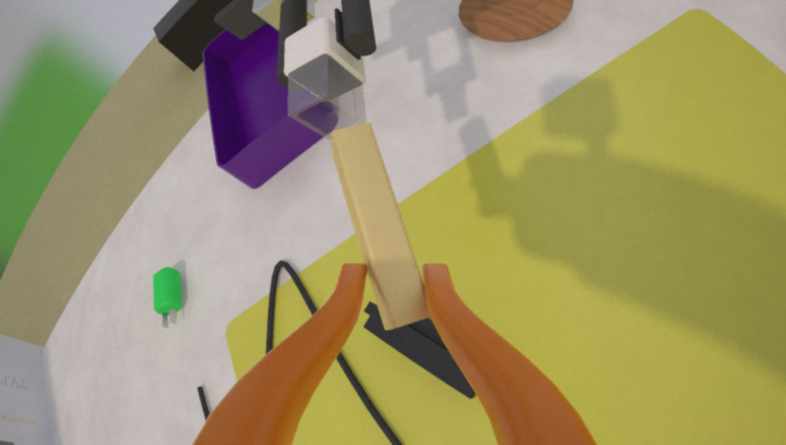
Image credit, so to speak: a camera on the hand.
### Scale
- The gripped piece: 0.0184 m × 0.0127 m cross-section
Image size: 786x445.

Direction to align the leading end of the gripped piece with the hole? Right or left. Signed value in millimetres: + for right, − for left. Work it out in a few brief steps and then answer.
Tip at (350, 140), hole at (328, 119)
Gap along the axis ≈ 12.1 mm
Pushed straight in, it lands at (348, 108)
Its miss has a component of 20.6 px right
Scale that way ≈ 2.96 px/mm
Offset = 20.6 / 2.96 = 7.0 mm
Final answer: -7.0
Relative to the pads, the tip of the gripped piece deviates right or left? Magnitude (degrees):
left, 18°
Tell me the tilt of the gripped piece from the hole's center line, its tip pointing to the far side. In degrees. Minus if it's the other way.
-3
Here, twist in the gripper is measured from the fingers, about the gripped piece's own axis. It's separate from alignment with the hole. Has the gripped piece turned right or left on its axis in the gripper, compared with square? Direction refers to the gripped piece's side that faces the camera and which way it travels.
right
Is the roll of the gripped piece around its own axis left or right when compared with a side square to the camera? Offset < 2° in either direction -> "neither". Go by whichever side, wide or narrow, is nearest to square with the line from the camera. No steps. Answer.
right
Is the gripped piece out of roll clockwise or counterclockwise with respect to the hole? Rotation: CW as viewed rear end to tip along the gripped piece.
clockwise
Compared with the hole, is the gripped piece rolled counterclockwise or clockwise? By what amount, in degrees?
clockwise, 35°
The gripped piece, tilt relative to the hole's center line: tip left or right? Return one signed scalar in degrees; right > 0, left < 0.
-11
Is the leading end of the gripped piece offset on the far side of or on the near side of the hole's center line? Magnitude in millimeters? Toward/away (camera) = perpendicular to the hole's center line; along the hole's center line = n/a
near side, 5.5 mm
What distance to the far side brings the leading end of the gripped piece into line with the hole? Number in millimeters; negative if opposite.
5.5
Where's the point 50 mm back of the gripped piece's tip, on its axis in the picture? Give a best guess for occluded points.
(398, 292)
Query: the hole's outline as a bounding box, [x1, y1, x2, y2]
[295, 100, 359, 136]
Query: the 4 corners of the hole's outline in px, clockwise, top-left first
(295, 115), (326, 100), (359, 123), (329, 136)
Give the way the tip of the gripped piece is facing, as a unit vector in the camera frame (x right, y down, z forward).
[-0.30, -0.93, 0.21]
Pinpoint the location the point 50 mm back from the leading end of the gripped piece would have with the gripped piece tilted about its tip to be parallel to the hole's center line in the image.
(366, 297)
